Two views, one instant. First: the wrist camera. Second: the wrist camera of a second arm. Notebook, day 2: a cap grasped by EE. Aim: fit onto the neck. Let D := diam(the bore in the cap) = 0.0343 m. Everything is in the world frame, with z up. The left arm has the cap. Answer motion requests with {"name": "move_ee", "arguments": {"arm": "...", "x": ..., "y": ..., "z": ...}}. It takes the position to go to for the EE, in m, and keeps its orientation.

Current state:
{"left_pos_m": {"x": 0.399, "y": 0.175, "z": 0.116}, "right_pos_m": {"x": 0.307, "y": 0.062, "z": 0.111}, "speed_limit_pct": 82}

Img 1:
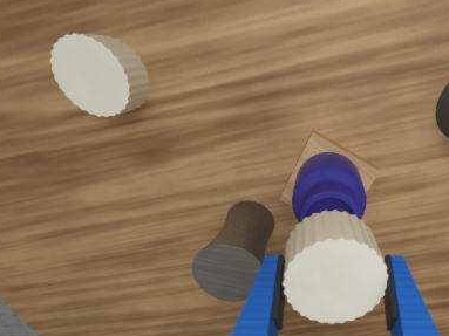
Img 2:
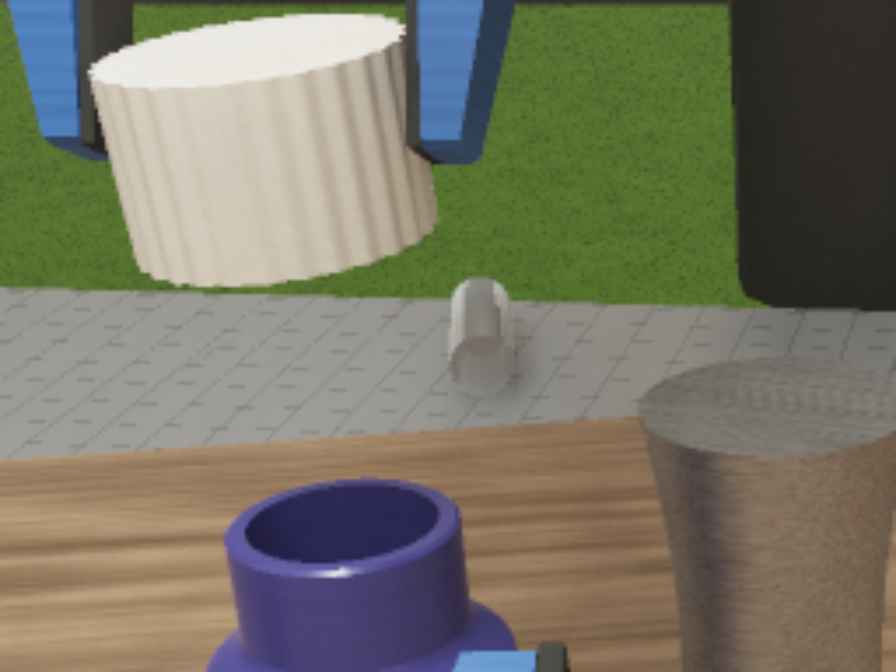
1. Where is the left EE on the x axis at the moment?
0.399 m

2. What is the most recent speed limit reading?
82%

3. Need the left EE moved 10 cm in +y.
{"name": "move_ee", "arguments": {"arm": "left", "x": 0.399, "y": 0.275, "z": 0.116}}
